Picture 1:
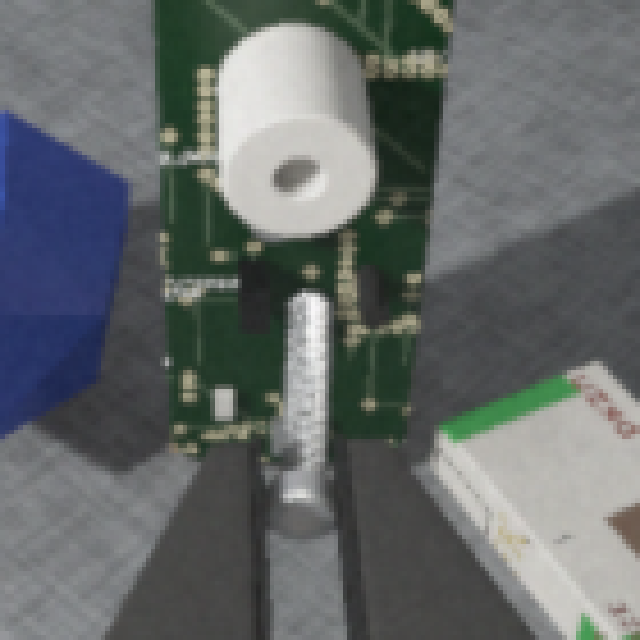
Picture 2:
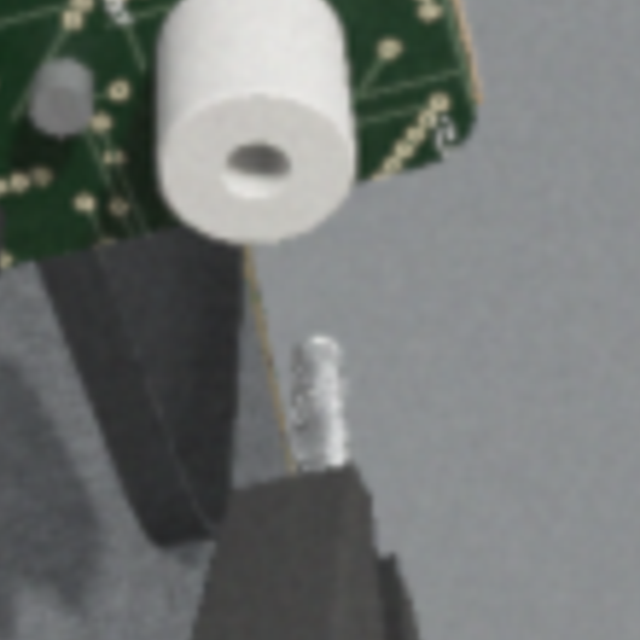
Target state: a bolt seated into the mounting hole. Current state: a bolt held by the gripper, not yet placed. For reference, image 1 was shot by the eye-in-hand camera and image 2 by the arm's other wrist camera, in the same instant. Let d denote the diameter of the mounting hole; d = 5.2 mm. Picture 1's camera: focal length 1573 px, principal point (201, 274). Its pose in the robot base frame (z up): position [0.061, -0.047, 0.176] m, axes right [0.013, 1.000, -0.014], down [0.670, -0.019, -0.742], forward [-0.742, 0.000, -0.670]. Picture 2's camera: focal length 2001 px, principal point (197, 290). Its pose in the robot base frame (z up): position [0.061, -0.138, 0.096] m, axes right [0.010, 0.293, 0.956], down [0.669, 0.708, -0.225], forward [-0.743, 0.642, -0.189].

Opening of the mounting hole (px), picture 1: (299, 179)
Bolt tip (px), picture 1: (311, 307)
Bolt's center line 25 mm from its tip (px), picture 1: (301, 515)
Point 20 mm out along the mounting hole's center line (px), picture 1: (311, 308)
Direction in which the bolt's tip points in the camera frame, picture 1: [0.09, -0.67, 0.74]
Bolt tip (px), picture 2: (316, 356)
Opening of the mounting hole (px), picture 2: (256, 170)
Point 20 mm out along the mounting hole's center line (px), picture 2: (264, 334)
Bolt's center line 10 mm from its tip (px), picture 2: (321, 445)
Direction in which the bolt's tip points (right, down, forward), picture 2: [0.01, -0.60, 0.80]
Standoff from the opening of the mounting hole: 24.1 mm
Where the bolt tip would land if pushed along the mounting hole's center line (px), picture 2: (300, 155)
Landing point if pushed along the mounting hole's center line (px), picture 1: (296, 149)
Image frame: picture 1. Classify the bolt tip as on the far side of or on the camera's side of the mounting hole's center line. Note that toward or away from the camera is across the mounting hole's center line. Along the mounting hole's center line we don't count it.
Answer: Camera's side
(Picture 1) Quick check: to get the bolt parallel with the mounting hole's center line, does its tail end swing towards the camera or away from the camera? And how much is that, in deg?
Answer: Away, 1°
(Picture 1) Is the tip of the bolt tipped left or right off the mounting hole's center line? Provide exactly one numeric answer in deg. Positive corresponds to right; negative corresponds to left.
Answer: +6
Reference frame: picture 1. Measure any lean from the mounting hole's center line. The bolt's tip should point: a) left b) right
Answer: a
